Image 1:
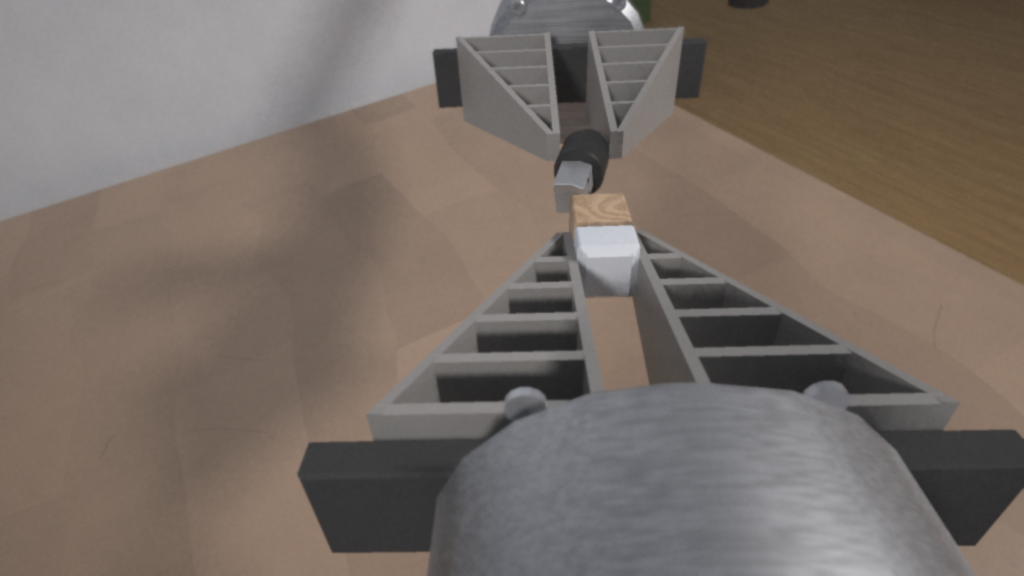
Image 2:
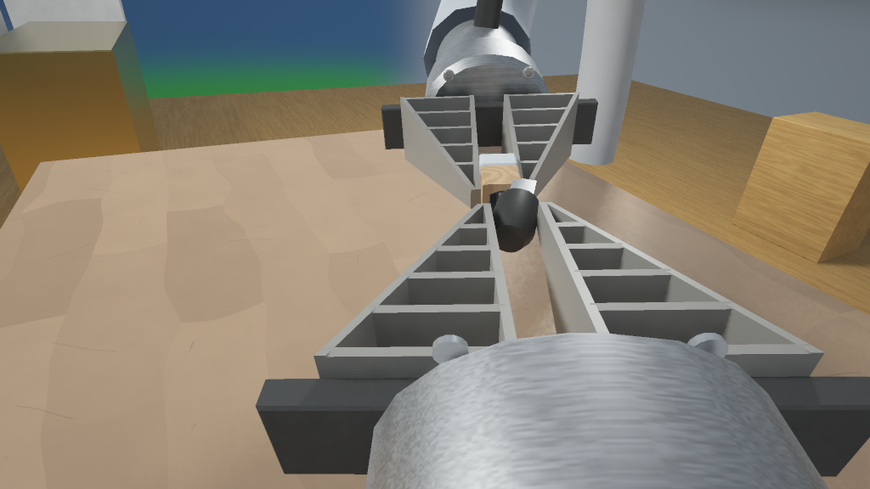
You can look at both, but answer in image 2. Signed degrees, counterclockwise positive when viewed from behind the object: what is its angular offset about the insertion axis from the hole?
-5
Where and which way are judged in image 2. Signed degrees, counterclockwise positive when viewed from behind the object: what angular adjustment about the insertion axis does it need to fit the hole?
+5
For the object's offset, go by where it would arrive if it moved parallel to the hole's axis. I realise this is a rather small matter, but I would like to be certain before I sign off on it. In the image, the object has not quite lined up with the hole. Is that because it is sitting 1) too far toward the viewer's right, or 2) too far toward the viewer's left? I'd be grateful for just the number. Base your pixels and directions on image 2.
1
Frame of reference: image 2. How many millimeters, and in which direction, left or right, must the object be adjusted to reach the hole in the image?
7.3 mm, left
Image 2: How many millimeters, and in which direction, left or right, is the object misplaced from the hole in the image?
7.3 mm, right
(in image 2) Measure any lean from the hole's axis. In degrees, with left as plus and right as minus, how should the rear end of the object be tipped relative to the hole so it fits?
-13°
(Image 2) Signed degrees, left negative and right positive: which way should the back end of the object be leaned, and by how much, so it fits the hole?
+13°
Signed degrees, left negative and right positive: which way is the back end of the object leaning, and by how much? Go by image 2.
-13°
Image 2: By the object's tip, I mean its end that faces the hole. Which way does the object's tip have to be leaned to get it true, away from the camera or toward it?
Toward
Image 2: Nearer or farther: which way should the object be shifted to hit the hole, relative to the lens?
Farther
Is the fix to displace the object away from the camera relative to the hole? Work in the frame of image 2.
Yes
